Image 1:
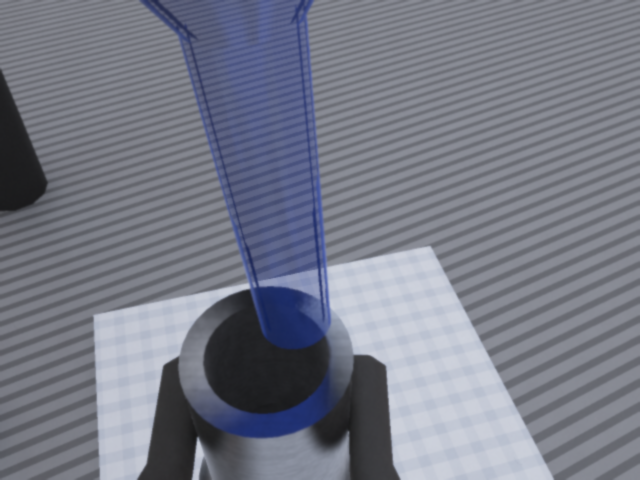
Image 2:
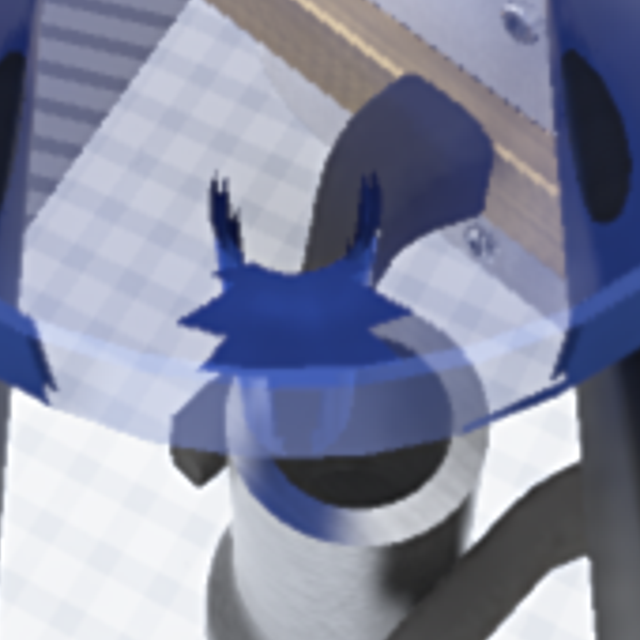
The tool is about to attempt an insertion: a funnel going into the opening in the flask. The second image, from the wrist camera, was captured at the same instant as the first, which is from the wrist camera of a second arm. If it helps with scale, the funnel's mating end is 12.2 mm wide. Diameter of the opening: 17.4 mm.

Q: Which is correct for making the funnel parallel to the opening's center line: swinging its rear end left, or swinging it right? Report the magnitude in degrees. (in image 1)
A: right, 5°
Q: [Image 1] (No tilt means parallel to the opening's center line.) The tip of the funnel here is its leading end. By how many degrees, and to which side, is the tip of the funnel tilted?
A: 5° to the right
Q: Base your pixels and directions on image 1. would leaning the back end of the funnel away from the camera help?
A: no
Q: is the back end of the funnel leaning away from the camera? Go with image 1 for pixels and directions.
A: yes
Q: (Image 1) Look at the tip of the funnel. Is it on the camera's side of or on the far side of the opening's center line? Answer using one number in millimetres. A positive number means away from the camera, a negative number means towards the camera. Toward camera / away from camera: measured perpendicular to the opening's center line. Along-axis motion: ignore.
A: 3.3
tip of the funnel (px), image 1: (296, 320)
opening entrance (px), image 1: (266, 355)
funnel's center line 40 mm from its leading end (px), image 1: (248, 54)
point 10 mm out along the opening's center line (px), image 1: (261, 314)
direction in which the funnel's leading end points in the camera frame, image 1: [0.09, 0.73, 0.68]
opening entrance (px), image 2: (357, 418)
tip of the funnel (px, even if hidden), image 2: (296, 403)
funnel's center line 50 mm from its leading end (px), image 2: (294, 163)
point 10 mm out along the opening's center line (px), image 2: (360, 367)
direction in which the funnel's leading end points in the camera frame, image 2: [0.00, 0.52, 0.86]
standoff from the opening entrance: 2.9 mm
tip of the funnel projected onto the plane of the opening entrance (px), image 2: (296, 417)
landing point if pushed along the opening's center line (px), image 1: (296, 332)
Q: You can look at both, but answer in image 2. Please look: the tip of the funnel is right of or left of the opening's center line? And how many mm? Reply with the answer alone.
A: left, 5.6 mm
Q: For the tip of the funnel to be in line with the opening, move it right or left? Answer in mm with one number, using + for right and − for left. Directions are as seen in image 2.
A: 5.6
